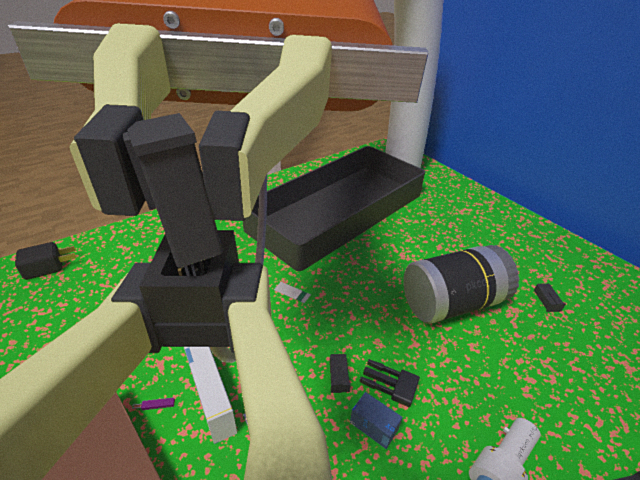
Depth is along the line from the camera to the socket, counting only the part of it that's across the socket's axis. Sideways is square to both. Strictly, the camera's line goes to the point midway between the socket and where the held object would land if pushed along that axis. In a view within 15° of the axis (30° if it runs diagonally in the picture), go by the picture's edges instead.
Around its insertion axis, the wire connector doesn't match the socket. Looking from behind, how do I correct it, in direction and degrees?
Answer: Clockwise by 27°
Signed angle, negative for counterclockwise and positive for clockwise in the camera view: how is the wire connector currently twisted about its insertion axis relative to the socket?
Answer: -27°
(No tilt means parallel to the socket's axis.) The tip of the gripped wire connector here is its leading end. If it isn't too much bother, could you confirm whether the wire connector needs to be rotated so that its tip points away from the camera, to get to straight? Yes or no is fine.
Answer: Yes
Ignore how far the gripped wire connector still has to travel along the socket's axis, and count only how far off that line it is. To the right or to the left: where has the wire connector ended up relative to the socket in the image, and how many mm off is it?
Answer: To the right, 1.6 mm
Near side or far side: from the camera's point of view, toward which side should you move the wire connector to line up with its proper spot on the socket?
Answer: Far side
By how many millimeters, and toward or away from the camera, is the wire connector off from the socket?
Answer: 2.5 mm toward the camera.
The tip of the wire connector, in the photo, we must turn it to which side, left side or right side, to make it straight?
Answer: left
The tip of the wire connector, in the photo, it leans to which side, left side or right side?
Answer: right
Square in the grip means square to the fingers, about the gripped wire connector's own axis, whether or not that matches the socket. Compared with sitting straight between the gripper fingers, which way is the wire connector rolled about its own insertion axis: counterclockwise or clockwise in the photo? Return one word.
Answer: counterclockwise
